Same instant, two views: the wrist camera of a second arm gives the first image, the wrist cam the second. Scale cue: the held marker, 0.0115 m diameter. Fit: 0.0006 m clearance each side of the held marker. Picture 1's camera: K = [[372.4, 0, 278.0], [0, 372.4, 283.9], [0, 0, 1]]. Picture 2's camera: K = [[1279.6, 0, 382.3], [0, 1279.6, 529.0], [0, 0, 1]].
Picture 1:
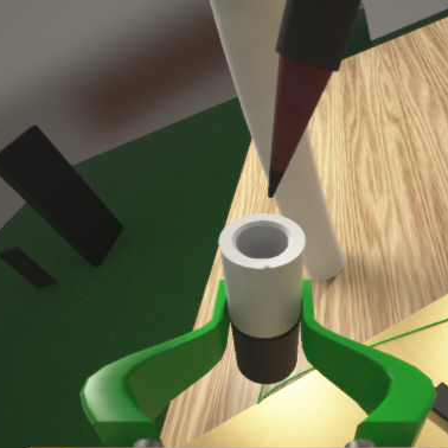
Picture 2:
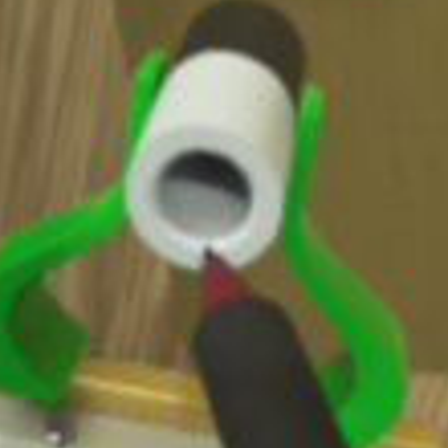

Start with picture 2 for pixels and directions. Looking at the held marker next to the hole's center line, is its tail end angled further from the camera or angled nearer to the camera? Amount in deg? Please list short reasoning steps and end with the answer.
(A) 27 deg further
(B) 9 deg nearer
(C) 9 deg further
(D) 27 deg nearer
Leading end at (207, 249)
30 mm back along its center line: (250, 359)
If it were straight, that would be at (172, 380)
The difference has a component of 36.2 px nearer to the camera
At about 7.83 px/mm, that's 36.2 / 7.83 = 4.6 mm
Its tail end leans asin(4.6 / 30) = 9° that way, so its leading end points further from the camera
Answer: B
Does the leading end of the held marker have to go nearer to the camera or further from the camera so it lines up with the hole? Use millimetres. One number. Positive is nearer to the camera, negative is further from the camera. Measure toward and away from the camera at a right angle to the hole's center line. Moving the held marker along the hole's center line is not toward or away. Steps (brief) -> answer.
Picture 2: leading end at (207, 249), hole at (203, 200)
Picture 1: leading end at (270, 196), hole at (262, 238)
Let g be the gap along the axis, d the offset away from picture 2's camera, and s the offset to the right in picture 2
s ≈ 2.1 mm
In picture 2 it looks 5.5 mm out along the axis: 0.45 g + 0.89 d - 0.01 s = 5.5
In picture 1 it looks 8.9 mm out along the axis: 0.78 g - 0.62 d - 0.11 s = 8.9
Solving: g = 11.9 mm, d = 0.2 mm
Answer: 0.2
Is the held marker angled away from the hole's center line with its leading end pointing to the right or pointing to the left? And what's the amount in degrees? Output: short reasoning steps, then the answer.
Leading end at (207, 249)
30 mm back along its center line: (250, 359)
If it were straight, that would be at (172, 380)
The difference has a component of 68.7 px to the right
At about 9.49 px/mm, that's 68.7 / 9.49 = 7.2 mm
Its tail end leans asin(7.2 / 30) = 14° that way, so its leading end points to the left
Answer: Left, 14 deg
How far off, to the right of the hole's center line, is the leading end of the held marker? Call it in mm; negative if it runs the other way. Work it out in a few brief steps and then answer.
Leading end at (207, 249), hole at (203, 200)
Gap along the axis ≈ 11.9 mm
Pushed straight in, it lands at (219, 206)
Its miss has a component of 16.5 px to the right
Scale that way ≈ 7.73 px/mm
Offset = 16.5 / 7.73 = 2.1 mm
Answer: 2.1
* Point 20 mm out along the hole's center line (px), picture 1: (259, 160)
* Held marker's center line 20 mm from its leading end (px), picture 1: (296, 98)
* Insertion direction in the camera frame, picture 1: [0.00, 0.70, 0.72]
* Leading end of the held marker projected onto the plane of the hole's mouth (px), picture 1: (270, 240)
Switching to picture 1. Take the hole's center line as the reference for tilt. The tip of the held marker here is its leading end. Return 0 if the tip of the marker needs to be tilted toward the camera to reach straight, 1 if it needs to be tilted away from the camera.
1
